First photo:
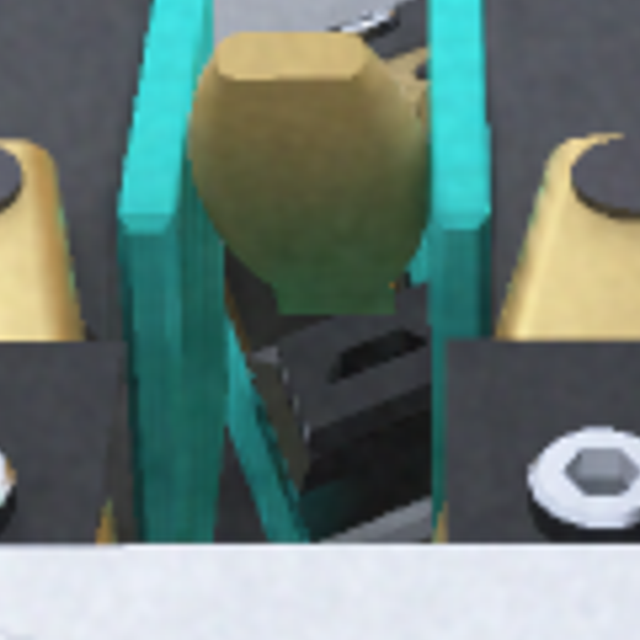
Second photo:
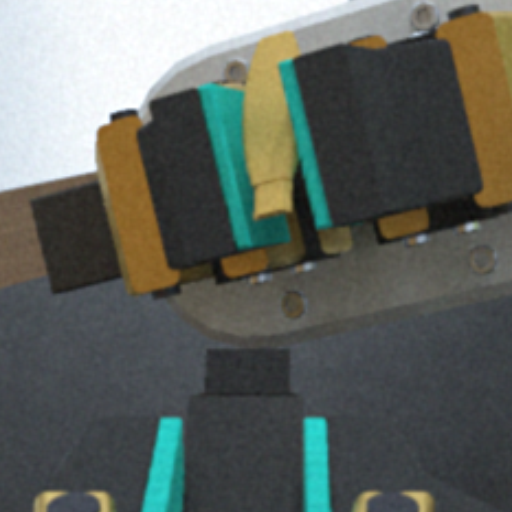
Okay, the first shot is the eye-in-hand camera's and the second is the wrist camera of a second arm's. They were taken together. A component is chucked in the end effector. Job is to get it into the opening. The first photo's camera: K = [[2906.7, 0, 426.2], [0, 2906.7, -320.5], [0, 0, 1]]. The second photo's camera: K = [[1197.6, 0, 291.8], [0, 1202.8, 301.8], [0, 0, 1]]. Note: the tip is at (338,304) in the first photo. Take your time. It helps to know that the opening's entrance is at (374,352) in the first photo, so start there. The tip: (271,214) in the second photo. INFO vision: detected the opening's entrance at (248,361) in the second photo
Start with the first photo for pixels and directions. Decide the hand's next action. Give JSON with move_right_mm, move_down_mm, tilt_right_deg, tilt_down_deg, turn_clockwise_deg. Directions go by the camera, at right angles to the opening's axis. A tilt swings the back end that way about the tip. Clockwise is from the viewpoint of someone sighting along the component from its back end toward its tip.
{"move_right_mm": 1.0, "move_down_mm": -3.7, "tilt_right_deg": 1, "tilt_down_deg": 1, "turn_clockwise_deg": -22}
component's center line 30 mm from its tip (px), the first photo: (295,81)
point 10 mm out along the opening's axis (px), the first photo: (369,305)
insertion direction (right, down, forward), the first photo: [0.01, 0.44, 0.90]
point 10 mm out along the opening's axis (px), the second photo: (250,291)
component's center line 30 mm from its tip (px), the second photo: (276,51)
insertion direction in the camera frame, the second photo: [0.00, 0.80, -0.60]
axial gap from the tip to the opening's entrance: 24.7 mm
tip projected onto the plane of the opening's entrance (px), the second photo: (269,376)
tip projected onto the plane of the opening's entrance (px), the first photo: (354,422)
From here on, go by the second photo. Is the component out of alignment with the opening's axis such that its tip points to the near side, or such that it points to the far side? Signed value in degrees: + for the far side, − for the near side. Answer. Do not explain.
1
